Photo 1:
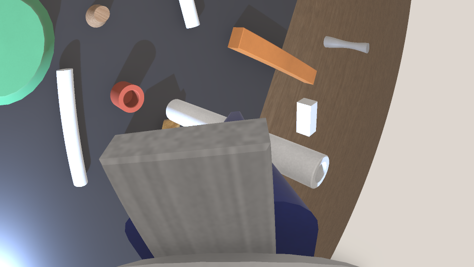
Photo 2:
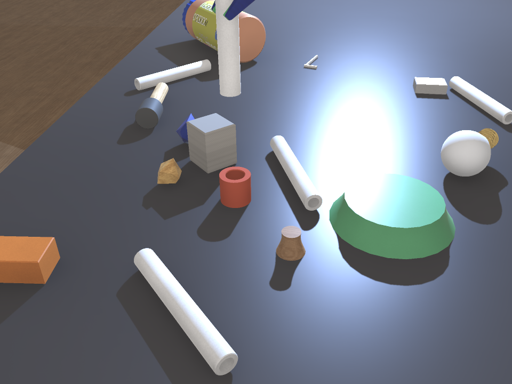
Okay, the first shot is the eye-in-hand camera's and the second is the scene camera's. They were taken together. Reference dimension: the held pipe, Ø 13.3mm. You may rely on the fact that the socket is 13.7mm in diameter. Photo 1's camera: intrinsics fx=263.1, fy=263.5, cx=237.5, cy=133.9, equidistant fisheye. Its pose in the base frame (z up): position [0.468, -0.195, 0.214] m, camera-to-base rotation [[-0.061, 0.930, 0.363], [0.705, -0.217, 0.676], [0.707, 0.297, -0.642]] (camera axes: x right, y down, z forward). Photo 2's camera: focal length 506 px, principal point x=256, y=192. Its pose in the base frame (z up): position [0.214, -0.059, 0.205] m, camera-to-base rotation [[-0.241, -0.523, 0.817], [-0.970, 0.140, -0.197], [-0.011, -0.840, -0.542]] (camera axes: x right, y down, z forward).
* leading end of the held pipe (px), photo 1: x=175, y=109
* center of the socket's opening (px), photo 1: x=131, y=98
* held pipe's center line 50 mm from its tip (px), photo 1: x=233, y=135
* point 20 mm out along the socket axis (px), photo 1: x=142, y=104
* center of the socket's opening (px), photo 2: x=235, y=174
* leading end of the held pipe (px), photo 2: x=230, y=92
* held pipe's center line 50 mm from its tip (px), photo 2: x=227, y=11
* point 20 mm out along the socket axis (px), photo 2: x=234, y=149
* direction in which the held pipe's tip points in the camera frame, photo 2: [0.01, 0.84, 0.54]
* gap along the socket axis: 64 mm
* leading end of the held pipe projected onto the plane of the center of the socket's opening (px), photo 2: x=234, y=178
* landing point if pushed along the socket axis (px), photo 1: x=133, y=91
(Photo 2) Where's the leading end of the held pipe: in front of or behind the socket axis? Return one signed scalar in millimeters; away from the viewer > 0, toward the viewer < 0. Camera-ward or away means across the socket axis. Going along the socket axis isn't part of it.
-6
